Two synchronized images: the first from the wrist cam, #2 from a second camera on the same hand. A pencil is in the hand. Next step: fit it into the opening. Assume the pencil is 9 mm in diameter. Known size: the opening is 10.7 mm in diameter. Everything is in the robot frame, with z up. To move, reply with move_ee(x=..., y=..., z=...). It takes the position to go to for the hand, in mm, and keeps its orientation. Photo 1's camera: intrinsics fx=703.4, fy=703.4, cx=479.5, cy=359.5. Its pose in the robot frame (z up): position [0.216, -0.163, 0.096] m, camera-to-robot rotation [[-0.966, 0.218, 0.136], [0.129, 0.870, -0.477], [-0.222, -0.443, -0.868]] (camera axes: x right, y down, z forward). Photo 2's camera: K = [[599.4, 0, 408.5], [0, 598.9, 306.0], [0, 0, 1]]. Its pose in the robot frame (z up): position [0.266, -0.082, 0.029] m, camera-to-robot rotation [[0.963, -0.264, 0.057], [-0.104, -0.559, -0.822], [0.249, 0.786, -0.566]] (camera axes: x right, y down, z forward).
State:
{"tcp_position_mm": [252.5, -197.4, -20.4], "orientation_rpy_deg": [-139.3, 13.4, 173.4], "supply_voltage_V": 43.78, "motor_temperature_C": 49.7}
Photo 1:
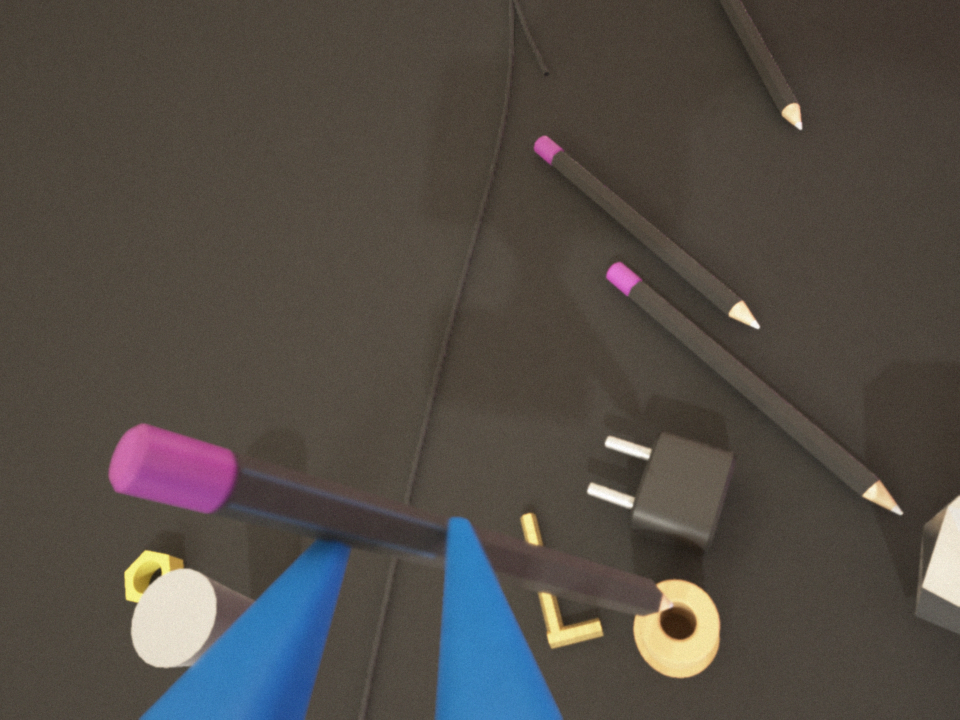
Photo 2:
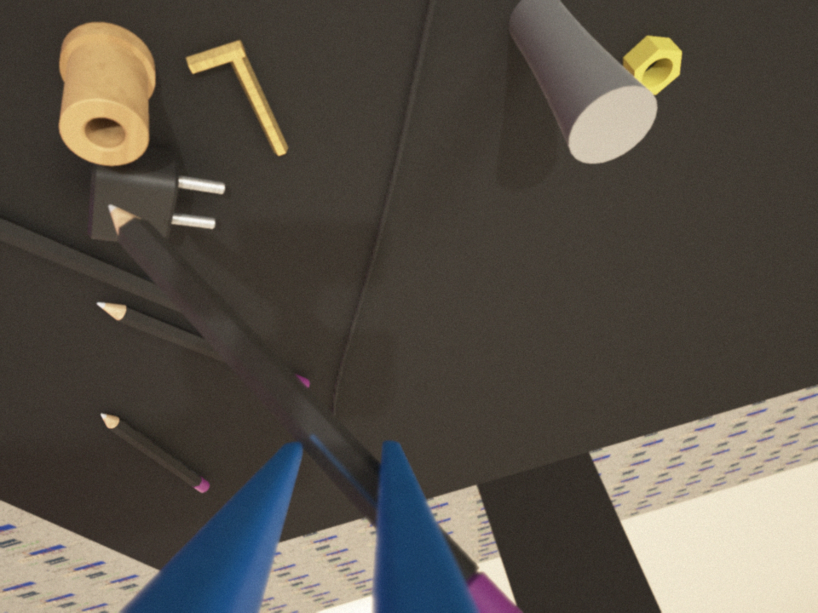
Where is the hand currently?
[252.5, -197.4, -20.4]
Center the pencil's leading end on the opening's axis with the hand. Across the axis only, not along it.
move_ee(x=250.3, y=-196.8, z=-20.4)
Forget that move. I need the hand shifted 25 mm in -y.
move_ee(x=252.5, y=-222.4, z=-20.4)
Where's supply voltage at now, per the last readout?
43.78 V
